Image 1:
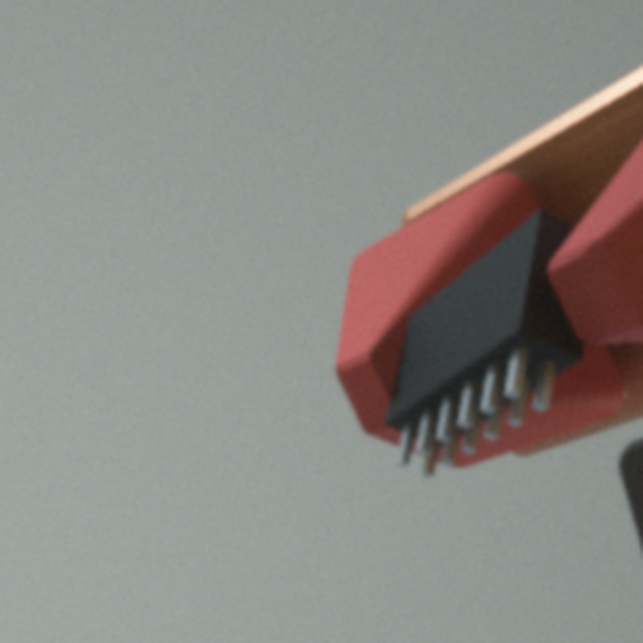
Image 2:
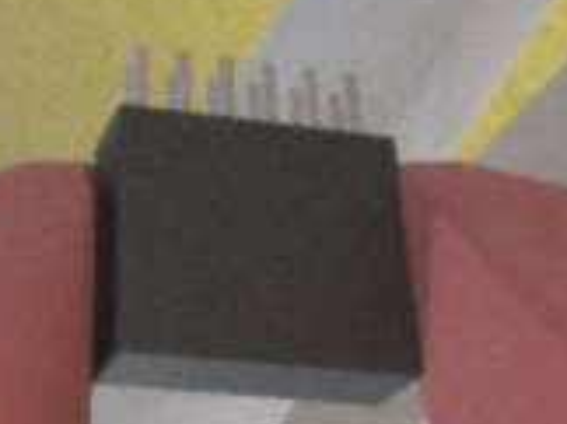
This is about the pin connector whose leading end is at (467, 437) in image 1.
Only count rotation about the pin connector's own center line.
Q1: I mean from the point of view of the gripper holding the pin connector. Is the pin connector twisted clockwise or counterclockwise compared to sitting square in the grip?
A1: clockwise

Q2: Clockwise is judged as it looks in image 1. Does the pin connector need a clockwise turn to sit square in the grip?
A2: yes

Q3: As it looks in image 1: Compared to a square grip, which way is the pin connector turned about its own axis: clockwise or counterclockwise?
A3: counterclockwise
